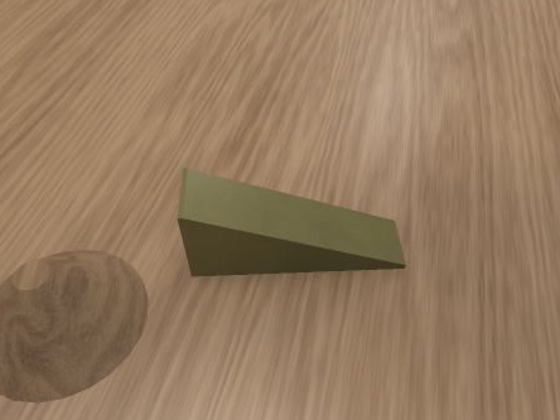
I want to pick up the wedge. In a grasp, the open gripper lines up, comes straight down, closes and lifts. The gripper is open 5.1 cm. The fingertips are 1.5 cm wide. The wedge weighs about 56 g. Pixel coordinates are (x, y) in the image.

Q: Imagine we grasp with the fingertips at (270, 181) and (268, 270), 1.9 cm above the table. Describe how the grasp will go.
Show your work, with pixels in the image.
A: Way in: clear.
The fingers overlap it by 1.3 cm from their tips.
Width at the pads: 2.6 cm
Once gripped, the pads press on it head-on.
Weight: about 56 g
Center of mass: (268, 231), 0.1 cm horizontally from the middle of where it's gripped
The pads can hold that.
Answer: It's held firmly, and lifts cleanly.
